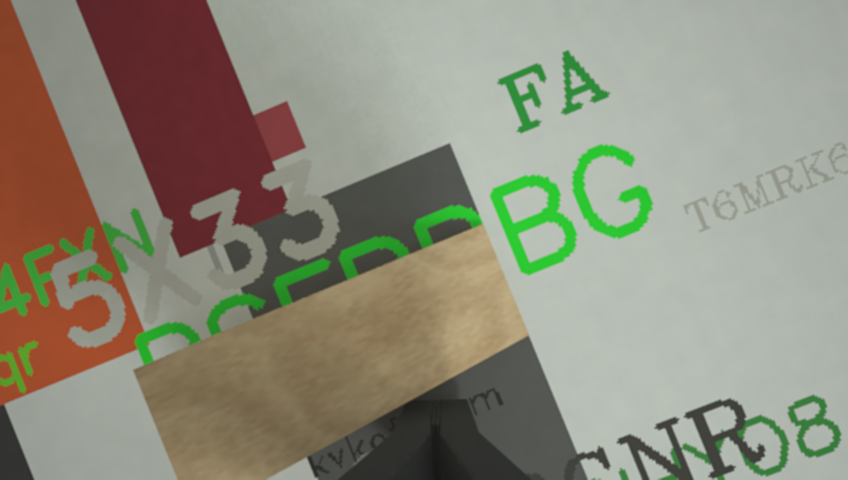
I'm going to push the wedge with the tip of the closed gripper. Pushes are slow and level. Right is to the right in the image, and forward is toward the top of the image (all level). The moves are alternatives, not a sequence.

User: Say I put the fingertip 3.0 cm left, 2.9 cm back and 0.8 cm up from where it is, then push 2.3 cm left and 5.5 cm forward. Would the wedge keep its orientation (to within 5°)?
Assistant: No

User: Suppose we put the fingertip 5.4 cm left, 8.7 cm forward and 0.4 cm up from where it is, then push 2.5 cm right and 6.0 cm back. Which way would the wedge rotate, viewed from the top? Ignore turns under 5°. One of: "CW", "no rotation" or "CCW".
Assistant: CW

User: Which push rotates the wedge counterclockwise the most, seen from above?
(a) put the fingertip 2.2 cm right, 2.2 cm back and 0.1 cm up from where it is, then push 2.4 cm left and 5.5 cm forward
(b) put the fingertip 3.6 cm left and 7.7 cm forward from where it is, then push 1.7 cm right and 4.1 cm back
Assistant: (a)

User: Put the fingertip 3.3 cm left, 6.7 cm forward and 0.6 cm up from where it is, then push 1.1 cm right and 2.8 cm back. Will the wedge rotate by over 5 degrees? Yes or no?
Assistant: Yes

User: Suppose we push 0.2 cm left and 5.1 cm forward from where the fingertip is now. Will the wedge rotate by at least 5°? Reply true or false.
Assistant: true

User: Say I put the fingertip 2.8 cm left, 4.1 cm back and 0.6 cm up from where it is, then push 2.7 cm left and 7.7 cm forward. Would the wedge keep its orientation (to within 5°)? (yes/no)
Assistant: no
